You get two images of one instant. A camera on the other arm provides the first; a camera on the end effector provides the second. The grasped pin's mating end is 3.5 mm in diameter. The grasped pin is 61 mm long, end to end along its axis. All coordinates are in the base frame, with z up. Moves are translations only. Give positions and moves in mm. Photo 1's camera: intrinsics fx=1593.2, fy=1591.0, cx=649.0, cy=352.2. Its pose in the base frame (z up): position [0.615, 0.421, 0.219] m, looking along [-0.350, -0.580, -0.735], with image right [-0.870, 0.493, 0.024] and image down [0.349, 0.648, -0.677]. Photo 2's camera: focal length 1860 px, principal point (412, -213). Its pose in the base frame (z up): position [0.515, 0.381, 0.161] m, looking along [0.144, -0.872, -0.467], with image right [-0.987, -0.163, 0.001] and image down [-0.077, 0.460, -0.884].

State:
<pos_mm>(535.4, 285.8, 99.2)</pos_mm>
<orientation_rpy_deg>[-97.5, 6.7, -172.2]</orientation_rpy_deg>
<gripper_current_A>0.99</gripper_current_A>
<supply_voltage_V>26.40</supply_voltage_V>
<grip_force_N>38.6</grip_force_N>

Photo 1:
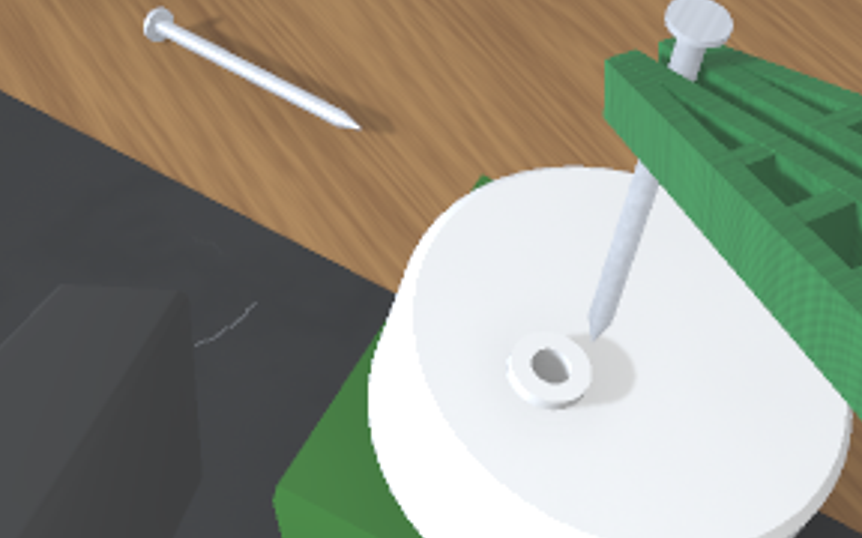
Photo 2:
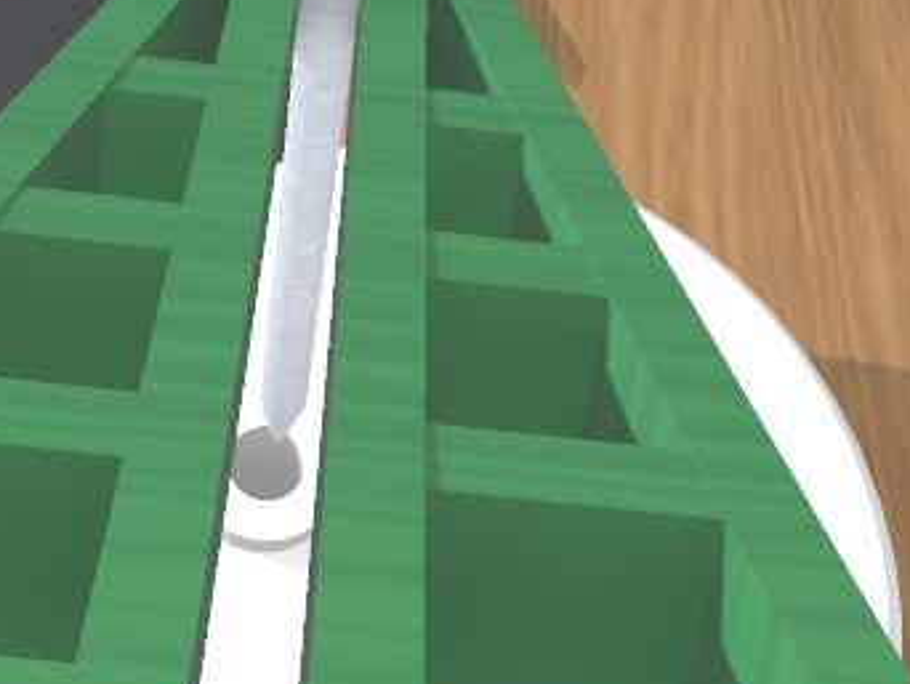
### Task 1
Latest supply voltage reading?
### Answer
26.40 V
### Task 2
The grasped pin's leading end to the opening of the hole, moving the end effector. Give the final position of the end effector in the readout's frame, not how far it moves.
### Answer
(538.5, 278.4, 88.1)
